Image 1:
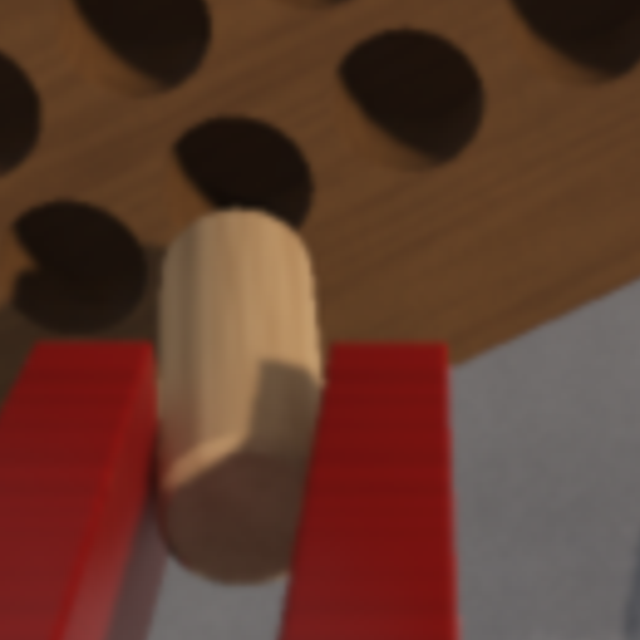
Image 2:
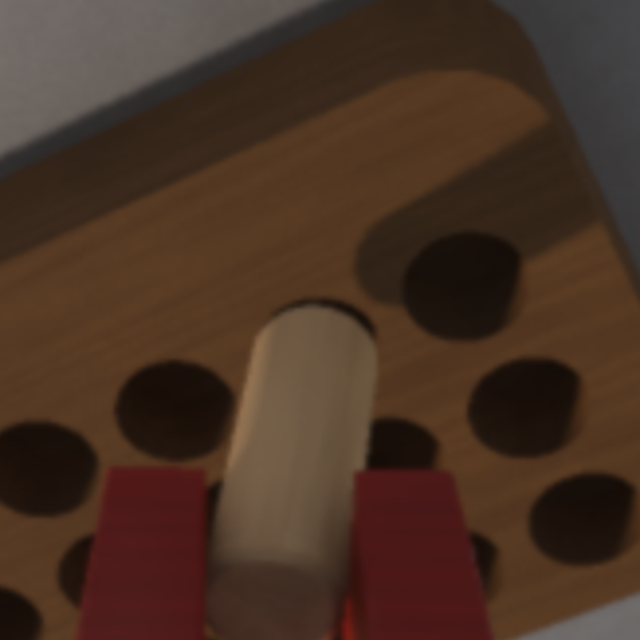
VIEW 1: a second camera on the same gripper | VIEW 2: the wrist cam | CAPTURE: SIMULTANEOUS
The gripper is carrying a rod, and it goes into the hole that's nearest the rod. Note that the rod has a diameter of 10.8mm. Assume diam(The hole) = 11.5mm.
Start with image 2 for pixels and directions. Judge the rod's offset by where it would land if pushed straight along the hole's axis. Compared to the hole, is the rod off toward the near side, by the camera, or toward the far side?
Toward the near side, 4.0 mm.
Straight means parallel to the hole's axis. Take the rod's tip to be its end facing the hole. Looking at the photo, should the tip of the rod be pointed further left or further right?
It should be pointed further left.
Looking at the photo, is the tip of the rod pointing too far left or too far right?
It's pointing too far right.
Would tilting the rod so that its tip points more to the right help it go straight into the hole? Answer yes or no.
no
